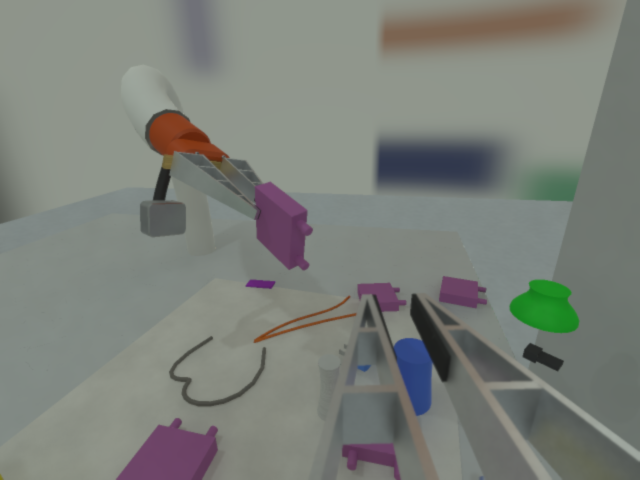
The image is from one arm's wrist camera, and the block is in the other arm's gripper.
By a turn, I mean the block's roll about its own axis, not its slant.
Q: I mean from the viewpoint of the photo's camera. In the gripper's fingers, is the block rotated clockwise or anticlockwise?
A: anticlockwise
